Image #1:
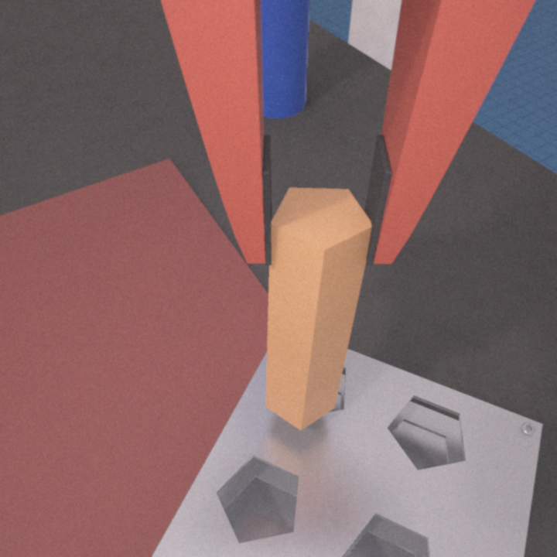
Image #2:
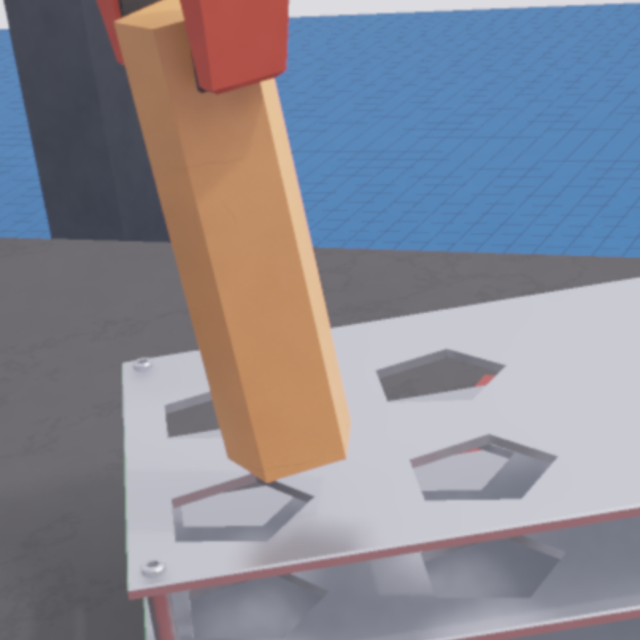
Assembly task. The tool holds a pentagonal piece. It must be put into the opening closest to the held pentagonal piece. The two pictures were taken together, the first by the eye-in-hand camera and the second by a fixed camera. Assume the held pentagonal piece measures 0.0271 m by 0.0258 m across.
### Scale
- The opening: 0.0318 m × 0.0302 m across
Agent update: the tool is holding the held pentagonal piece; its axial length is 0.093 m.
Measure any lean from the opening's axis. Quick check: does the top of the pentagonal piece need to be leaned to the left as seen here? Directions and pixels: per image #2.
No.
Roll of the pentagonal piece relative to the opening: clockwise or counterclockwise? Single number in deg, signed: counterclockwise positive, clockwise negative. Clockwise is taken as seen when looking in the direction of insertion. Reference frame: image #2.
25
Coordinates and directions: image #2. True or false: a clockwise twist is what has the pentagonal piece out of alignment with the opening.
False
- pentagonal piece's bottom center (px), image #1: (299, 397)
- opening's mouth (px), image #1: (313, 384)
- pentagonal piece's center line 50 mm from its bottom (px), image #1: (309, 316)
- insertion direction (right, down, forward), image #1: [0.01, 0.65, 0.76]
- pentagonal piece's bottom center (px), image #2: (294, 448)
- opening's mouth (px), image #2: (236, 509)
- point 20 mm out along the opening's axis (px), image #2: (222, 423)
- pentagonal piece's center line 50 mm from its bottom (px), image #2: (239, 223)
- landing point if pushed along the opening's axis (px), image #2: (301, 500)
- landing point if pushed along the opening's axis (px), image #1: (299, 411)
